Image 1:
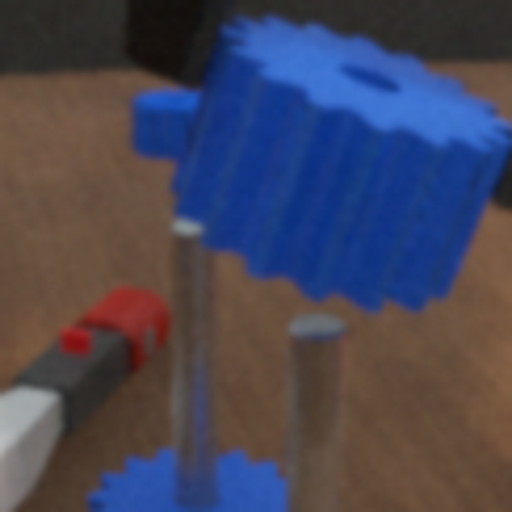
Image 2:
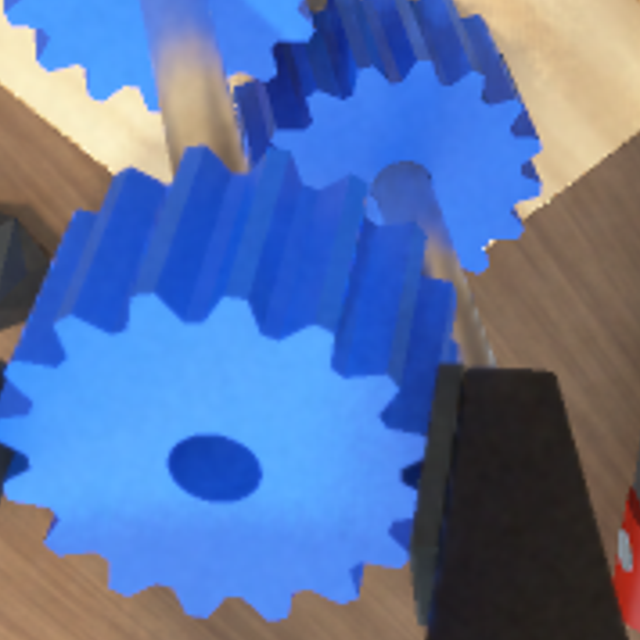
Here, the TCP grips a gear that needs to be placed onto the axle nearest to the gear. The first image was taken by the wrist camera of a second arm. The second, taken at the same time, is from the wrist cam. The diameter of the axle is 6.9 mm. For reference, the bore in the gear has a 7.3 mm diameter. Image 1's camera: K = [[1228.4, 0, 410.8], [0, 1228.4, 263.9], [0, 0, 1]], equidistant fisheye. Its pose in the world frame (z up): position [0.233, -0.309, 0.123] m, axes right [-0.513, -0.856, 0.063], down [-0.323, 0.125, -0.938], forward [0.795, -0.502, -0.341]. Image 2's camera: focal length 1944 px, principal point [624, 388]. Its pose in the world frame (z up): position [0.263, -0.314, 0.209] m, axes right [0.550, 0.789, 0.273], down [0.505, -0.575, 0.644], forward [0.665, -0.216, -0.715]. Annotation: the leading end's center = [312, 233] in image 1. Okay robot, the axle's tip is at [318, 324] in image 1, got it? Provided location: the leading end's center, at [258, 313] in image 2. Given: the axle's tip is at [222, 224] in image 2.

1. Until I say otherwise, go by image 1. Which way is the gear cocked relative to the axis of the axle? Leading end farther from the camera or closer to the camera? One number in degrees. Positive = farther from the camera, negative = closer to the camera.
4
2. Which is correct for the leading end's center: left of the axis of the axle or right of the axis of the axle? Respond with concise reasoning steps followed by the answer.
Leading end at [312, 233], axle at [318, 324]
Gap along the axis ≈ 10.2 mm
Pushed straight on, it lands at [309, 315]
Its miss has a component of 9.9 px left
Scale that way ≈ 8.55 px/mm
Offset = 9.9 / 8.55 = 1.2 mm
=> Left
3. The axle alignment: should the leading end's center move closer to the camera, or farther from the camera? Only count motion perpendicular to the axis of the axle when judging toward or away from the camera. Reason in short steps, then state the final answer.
Image 1: leading end at [312, 233], axle at [318, 324]
Image 2: leading end at [258, 313], axle at [222, 224]
Let g be the gap along the axis, d the offset away from image 1's camera, and s the offset to the right in image 1
s ≈ -1.2 mm
In image 1 it looks 10.4 mm out along the axis: 0.92 g + 0.39 d = 10.4
In image 2 it looks 8.0 mm out along the axis: 0.59 g + 0.8 d + 0.08 s = 8.0
Solving: g = 10.2 mm, d = 2.6 mm
=> Closer
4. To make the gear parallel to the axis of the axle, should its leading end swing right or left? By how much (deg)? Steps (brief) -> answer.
Leading end at [312, 233]
10 mm back along its center line: [341, 156]
If it were straight, that would be at [315, 149]
The difference has a component of 26.1 px right
At about 8.9 px/mm, that's 26.1 / 8.9 = 2.9 mm
Its tail end leans asin(2.9 / 10) = 17° that way, so its leading end points left
=> 17° right
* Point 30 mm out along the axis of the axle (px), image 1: [329, 68]
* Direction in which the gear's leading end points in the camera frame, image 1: [-0.36, 0.86, 0.37]
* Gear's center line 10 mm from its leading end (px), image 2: [237, 389]
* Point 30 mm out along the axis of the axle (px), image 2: [271, 451]
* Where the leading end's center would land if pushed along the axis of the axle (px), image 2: [242, 243]
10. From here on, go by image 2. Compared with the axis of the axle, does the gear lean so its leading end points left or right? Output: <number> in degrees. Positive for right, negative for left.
17
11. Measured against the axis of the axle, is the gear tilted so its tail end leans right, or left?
Left
